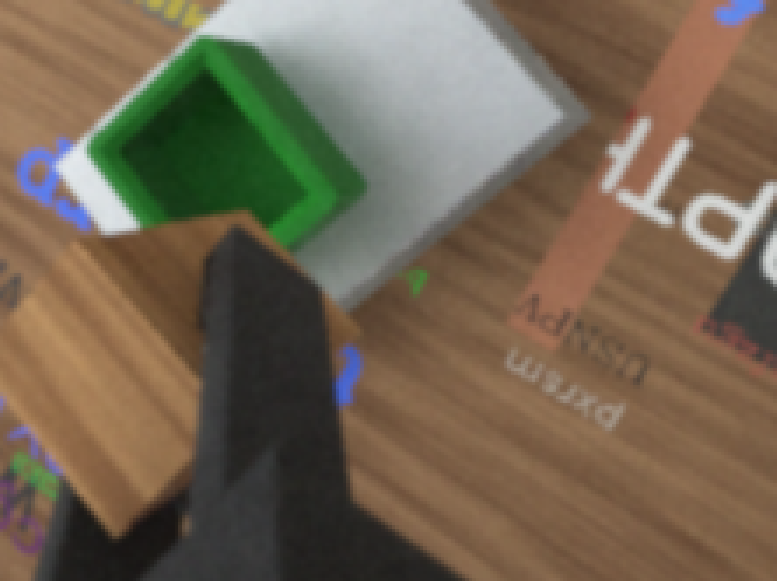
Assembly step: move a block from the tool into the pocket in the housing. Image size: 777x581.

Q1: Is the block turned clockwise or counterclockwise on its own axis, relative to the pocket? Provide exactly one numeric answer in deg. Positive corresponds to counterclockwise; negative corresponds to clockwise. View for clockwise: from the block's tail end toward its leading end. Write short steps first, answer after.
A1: Across its leading end, its midline runs from (208, 254) to (319, 374)
Matched to the pocket, that would run from (214, 247) to (312, 381)
So it's rolled about 7° counterclockwise
So: 7

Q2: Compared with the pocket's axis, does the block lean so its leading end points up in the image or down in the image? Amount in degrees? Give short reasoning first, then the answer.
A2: Leading end at (262, 312)
30 mm back along its center line: (170, 353)
If it were straight, that would be at (176, 363)
The difference has a component of 11.8 px up in the image
At about 8.65 px/mm, that's 11.8 / 8.65 = 1.4 mm
Its tail end leans asin(1.4 / 30) = 3° that way, so its leading end points down in the image
So: 3° down

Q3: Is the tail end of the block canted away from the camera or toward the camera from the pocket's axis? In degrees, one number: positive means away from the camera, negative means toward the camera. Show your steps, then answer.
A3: If it were straight, the block would be seen about 23° from end-on
It's seen about 23° from end-on
Its tail end leans 23 - 23 = 0°
So: 0

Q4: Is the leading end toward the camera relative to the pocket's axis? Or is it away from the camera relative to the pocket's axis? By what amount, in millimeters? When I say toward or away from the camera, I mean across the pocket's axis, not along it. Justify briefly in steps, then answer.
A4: Leading end at (262, 312), pocket at (205, 172)
Gap along the axis ≈ 24.8 mm
Pushed straight in, it lands at (311, 283)
Its miss has a component of 64.7 px toward the camera
Scale that way ≈ 5.41 px/mm
Offset = 64.7 / 5.41 = 12.0 mm
So: 12.0 mm toward

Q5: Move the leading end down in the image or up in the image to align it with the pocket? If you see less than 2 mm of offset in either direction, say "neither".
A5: Up

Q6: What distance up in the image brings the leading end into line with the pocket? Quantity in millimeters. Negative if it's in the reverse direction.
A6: 24.1
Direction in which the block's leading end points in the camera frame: [0.37, 0.02, 0.93]
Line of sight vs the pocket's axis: 23°
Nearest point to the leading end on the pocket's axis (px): (141, 182)
